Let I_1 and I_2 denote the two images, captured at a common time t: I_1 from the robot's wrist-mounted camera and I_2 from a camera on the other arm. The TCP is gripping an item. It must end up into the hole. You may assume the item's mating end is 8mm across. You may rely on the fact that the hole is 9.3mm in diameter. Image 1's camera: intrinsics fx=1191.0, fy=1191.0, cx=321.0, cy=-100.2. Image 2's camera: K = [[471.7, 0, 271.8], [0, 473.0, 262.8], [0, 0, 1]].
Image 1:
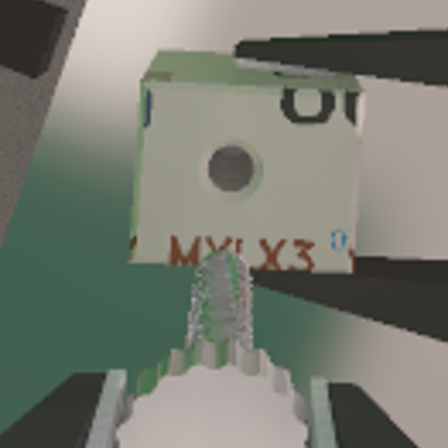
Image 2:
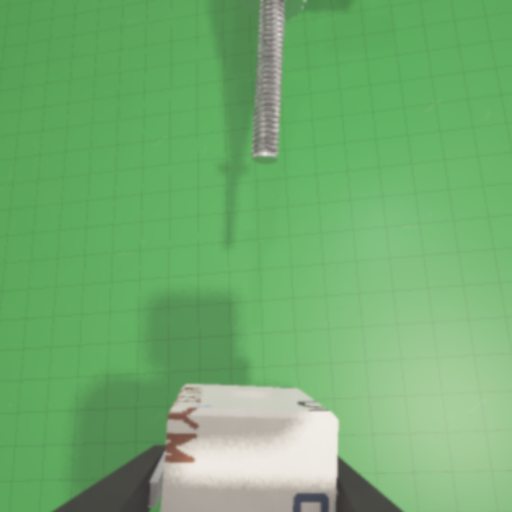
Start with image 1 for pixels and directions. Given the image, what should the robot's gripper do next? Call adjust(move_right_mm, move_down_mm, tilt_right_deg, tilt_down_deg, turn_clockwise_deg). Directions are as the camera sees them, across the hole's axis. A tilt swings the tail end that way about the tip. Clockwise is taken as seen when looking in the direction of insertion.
adjust(0.1, 0.0, 0, 0, 0)
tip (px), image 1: [223, 276]
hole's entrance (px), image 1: [230, 170]
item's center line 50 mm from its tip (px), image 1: [213, 436]
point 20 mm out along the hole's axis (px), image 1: [229, 196]
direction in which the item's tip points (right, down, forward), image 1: [-0.06, -0.01, 1.00]
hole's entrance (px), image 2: [251, 394]
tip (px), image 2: [264, 159]
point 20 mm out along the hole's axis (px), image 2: [256, 318]
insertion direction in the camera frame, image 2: [-0.05, 0.99, -0.14]
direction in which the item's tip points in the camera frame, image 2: [-0.05, 0.99, -0.14]
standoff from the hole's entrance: 64.8 mm
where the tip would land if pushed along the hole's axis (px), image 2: [251, 394]
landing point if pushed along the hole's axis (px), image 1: [230, 170]
